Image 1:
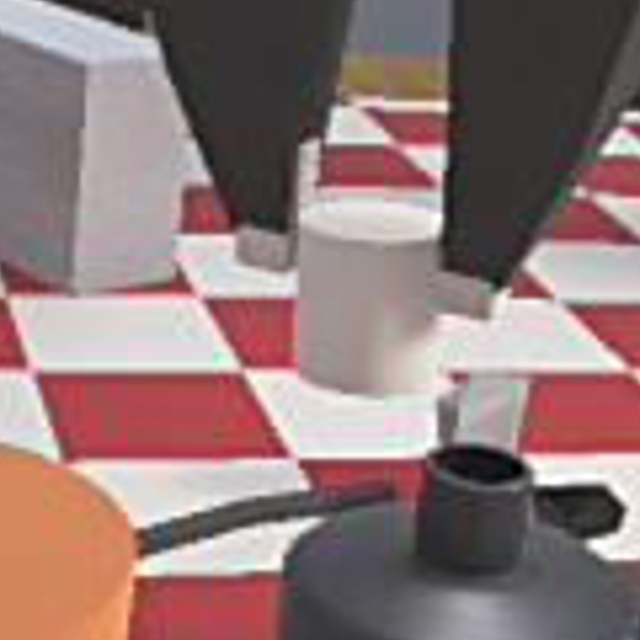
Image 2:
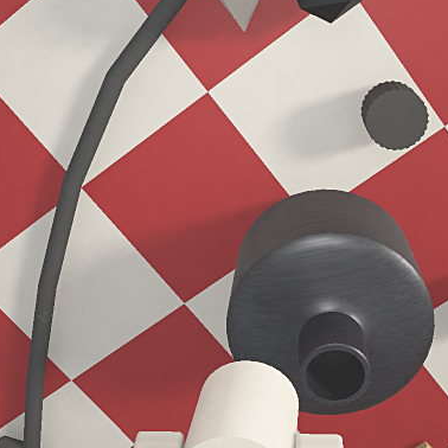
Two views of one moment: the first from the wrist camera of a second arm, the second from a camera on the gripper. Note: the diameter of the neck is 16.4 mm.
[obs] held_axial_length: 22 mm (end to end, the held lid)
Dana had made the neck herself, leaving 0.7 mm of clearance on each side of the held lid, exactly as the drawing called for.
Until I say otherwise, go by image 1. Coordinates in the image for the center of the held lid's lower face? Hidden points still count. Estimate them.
(365, 371)

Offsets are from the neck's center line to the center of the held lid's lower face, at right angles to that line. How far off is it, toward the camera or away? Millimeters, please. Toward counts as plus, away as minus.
-5 mm

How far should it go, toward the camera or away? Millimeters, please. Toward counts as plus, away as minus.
+5 mm

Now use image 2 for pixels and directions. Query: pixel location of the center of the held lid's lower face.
(249, 402)

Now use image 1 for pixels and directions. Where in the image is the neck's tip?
(479, 464)

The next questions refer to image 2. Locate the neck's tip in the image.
(335, 375)

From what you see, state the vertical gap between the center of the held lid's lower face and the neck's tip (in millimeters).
10 mm

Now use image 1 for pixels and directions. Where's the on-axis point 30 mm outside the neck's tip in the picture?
(509, 265)

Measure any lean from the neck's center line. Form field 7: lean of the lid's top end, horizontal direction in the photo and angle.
Left, 3°

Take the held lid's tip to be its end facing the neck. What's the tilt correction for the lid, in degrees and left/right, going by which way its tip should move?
3° left

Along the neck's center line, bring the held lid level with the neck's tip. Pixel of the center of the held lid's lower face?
(357, 433)

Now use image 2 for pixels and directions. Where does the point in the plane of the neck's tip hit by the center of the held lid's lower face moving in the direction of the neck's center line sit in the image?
(252, 374)

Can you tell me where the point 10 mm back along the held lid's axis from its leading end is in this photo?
(243, 435)

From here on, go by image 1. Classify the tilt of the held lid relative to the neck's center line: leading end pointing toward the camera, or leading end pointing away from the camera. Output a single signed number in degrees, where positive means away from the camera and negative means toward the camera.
-1

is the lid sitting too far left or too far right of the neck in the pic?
too far left

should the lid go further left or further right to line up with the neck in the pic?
further right

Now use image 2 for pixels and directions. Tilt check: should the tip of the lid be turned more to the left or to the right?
left

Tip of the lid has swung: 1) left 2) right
2
